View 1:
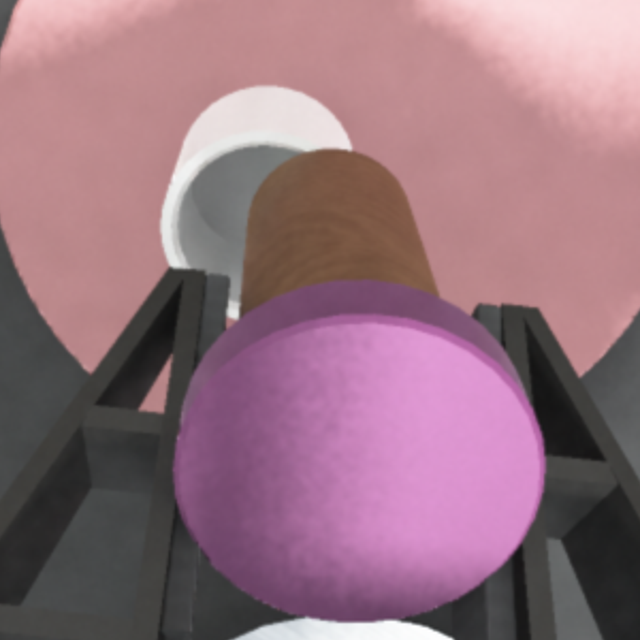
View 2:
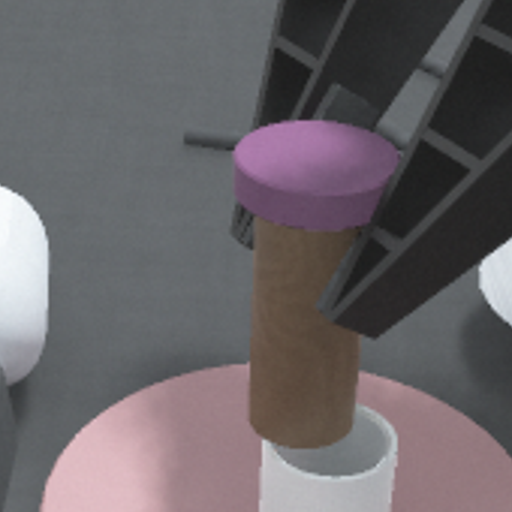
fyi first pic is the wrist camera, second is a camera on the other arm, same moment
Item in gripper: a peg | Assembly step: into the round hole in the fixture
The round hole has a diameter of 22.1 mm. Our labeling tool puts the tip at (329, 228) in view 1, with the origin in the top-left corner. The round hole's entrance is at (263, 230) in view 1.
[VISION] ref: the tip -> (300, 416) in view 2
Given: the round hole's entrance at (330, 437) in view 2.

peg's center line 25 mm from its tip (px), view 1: (338, 313)
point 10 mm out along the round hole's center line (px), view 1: (261, 261)
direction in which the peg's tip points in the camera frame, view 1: [0.04, -0.42, 0.91]
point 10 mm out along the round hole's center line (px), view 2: (333, 395)
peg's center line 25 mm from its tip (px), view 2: (308, 307)
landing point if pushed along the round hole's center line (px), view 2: (300, 417)
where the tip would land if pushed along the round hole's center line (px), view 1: (329, 227)
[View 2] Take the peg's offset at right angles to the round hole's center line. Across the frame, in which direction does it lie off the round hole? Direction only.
left
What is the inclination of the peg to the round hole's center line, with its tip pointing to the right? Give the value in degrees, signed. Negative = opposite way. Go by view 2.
0
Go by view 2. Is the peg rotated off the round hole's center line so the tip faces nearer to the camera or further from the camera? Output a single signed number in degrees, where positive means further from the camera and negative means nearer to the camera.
0
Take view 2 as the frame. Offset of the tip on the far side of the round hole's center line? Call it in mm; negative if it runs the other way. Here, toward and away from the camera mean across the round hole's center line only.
5.9
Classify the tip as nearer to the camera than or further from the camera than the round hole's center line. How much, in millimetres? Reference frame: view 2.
5.9 mm further
